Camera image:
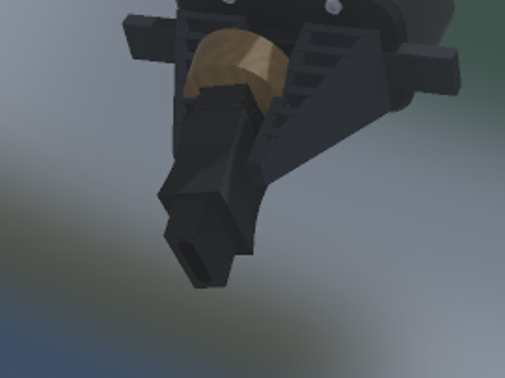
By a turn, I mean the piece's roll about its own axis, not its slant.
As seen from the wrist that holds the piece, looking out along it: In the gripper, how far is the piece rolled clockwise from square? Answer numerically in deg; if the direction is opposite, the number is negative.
6

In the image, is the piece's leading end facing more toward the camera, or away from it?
Toward
